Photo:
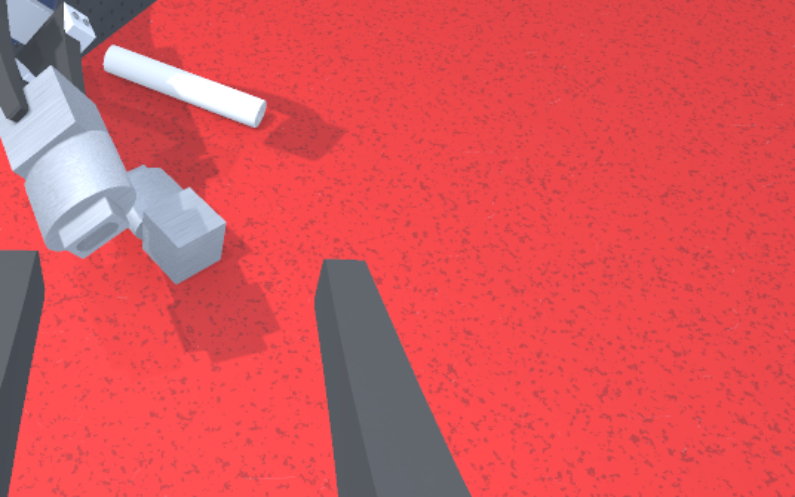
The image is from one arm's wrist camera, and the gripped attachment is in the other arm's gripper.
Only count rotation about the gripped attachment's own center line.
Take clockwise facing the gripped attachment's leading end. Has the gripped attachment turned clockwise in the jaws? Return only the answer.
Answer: Yes
